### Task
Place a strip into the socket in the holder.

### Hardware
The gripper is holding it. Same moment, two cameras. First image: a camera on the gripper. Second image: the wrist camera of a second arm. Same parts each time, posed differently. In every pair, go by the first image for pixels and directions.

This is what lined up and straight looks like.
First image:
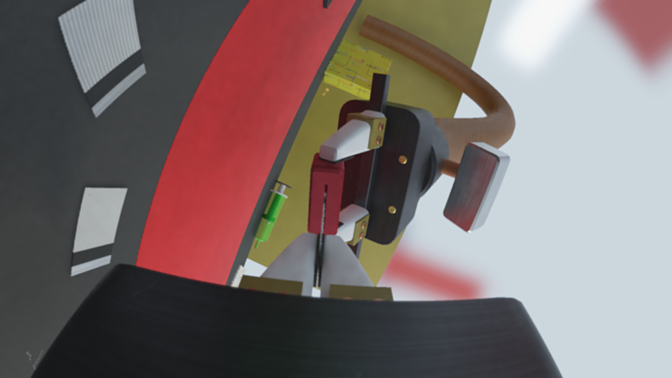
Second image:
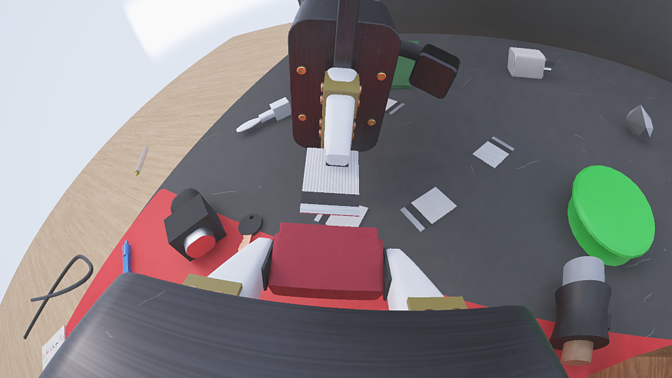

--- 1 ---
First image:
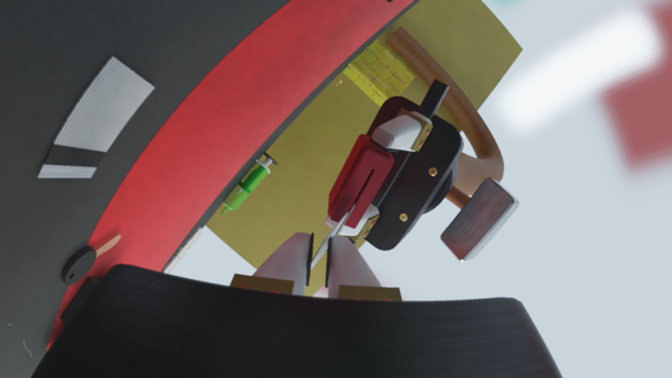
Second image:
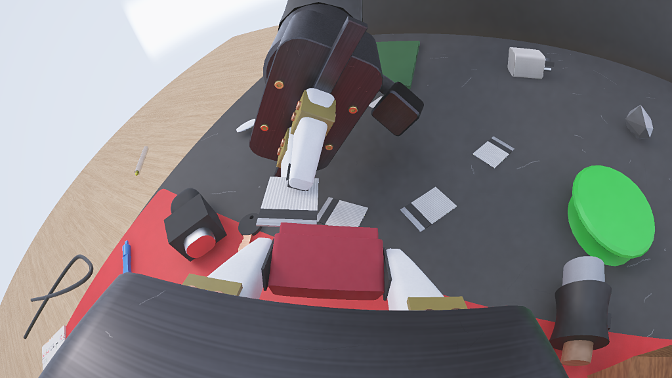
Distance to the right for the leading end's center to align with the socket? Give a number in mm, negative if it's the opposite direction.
8.8

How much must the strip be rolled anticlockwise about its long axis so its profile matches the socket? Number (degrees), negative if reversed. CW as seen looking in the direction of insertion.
0.6

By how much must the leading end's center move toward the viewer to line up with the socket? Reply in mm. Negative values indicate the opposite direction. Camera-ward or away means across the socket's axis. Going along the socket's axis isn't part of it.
14.2

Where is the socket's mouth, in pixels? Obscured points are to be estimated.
(360, 192)

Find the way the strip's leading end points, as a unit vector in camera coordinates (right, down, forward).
[0.35, -0.29, 0.89]
